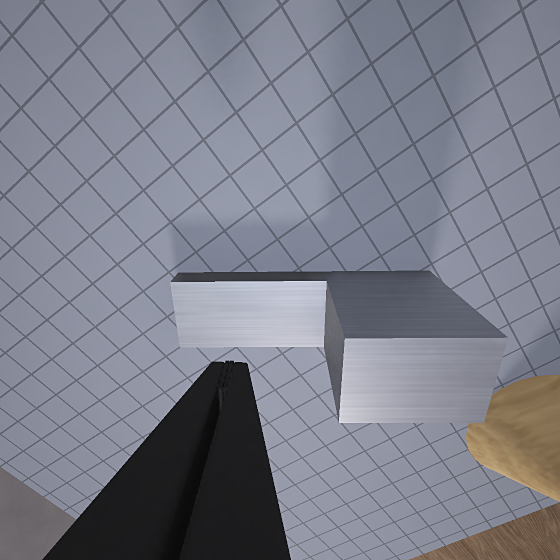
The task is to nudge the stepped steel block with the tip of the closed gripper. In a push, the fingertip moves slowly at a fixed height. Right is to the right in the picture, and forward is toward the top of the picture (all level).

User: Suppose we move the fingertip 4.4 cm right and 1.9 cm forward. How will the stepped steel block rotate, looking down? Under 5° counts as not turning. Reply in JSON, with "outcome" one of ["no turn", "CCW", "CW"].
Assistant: {"outcome": "CW"}
